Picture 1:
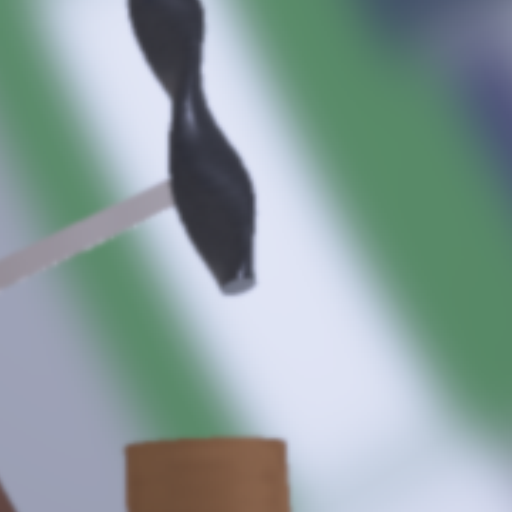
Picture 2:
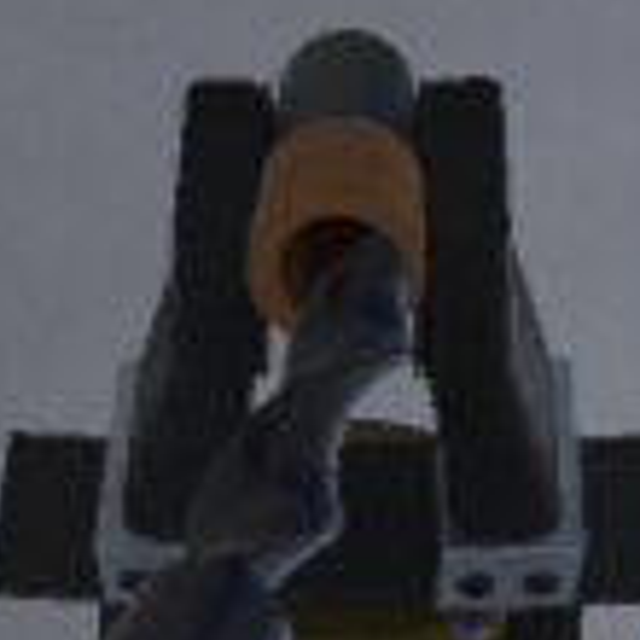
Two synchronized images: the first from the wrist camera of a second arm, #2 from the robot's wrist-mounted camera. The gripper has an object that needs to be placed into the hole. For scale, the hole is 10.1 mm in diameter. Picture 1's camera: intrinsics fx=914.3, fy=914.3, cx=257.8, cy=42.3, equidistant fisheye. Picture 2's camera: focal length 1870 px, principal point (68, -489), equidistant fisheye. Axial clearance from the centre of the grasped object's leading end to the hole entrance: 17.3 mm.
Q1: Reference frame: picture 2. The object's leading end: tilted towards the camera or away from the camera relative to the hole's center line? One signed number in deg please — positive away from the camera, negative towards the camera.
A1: -5.1
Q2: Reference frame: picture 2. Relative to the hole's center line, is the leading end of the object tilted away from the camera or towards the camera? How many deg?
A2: towards, 5.1 deg
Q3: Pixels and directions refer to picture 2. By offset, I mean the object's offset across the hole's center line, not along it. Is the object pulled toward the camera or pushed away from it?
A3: pulled
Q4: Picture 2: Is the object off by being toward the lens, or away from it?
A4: Toward the lens, 6 mm.
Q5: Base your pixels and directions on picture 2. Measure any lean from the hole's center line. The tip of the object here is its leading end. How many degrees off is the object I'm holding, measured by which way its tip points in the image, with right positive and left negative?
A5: 11.8°
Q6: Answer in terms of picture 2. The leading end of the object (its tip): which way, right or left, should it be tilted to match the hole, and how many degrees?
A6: Left, 11.8°
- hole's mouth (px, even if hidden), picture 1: (205, 445)
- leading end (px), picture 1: (238, 287)
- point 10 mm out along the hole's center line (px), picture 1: (201, 345)
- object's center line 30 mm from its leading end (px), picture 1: (173, 41)
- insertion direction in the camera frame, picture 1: [0.06, 0.86, -0.51]
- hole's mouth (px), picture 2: (336, 268)
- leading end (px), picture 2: (381, 282)
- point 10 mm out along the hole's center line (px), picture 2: (333, 313)
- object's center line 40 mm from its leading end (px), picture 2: (234, 579)
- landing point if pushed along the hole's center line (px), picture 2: (381, 206)
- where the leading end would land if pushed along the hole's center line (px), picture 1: (247, 448)
